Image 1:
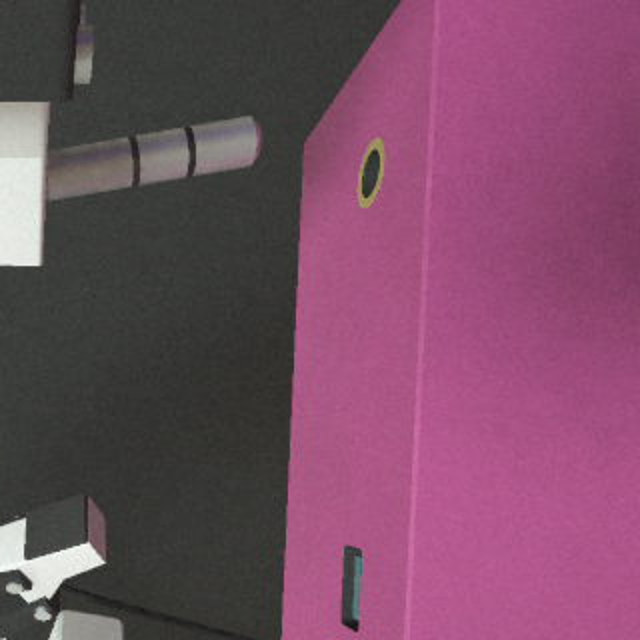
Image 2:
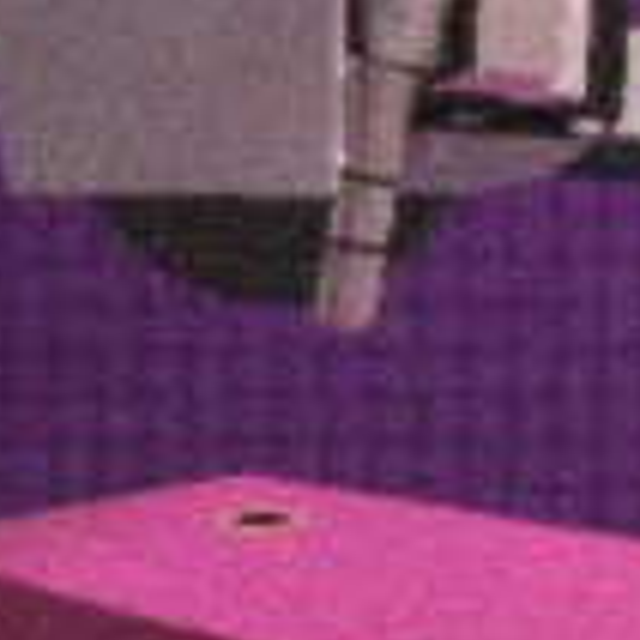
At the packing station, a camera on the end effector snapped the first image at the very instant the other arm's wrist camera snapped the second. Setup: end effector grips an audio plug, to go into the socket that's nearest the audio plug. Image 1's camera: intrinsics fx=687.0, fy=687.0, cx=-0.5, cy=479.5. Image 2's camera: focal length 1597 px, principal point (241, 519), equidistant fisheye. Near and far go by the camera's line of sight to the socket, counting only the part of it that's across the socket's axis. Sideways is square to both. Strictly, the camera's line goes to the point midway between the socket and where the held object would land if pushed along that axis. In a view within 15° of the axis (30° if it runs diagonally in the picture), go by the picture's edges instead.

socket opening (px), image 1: (370, 174)
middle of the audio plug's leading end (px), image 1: (255, 140)
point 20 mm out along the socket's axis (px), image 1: (234, 175)
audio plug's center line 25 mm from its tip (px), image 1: (74, 171)
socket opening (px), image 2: (261, 519)
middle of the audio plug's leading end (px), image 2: (341, 327)
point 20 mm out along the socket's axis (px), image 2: (259, 333)
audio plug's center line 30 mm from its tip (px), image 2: (388, 60)
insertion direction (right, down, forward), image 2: [0.01, 0.98, 0.20]
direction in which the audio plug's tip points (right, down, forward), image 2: [-0.16, 0.94, 0.29]
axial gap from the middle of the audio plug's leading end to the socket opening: 19.9 mm
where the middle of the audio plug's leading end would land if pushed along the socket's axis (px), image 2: (342, 503)
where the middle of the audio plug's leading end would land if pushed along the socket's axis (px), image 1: (409, 137)
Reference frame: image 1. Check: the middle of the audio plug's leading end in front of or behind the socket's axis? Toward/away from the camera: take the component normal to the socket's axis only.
in front
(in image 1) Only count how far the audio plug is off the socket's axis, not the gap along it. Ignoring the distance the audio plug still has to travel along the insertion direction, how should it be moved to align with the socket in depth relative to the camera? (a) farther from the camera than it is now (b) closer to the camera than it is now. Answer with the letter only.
a
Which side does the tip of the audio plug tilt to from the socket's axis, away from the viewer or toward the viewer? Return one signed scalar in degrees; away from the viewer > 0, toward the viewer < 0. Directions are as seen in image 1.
8
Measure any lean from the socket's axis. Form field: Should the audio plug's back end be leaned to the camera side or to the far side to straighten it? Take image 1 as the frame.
The back end should be leaned 8° to the far side.
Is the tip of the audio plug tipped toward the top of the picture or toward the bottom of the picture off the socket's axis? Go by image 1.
up
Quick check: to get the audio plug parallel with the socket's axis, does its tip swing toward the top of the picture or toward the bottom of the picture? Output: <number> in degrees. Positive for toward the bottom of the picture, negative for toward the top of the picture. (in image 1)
8
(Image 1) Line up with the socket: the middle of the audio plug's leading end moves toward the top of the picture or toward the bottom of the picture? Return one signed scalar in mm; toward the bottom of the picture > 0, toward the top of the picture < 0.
4.6
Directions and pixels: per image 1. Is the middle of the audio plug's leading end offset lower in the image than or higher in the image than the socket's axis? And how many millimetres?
higher, 4.6 mm
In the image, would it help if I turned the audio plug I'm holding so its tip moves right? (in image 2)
Yes
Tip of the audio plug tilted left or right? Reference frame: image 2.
Left
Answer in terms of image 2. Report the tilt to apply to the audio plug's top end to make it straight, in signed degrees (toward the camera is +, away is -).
-5°
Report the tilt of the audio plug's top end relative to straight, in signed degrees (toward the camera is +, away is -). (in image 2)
+5°
